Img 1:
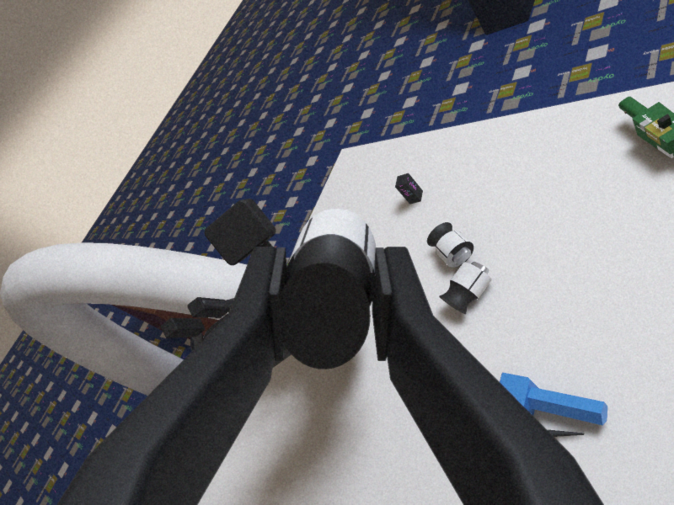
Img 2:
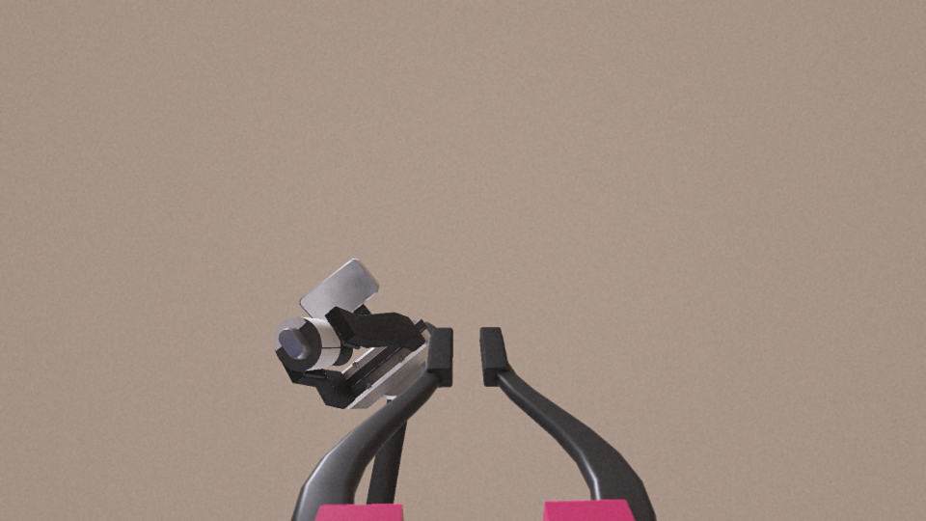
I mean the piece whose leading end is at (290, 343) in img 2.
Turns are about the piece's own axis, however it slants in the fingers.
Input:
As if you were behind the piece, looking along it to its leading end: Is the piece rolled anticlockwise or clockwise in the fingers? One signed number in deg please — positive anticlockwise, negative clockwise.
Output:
-5
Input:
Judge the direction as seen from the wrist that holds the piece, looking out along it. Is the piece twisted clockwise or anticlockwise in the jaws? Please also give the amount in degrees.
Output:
5° clockwise
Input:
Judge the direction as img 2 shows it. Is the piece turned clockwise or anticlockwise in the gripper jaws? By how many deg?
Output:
5° anticlockwise
